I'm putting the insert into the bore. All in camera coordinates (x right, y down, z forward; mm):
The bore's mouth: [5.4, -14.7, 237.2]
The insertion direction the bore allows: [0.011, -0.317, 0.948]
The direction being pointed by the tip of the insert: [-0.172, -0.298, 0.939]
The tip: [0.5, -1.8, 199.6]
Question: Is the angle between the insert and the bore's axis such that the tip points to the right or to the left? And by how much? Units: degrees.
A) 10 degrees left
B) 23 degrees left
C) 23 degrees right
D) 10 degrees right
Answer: A
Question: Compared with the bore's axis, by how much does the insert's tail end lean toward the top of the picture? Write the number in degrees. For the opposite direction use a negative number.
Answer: +1
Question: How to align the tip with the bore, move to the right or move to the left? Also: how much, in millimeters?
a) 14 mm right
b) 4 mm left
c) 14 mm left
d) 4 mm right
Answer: d
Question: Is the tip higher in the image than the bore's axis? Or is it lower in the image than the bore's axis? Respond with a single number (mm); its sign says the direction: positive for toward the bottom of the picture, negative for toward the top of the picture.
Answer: 0
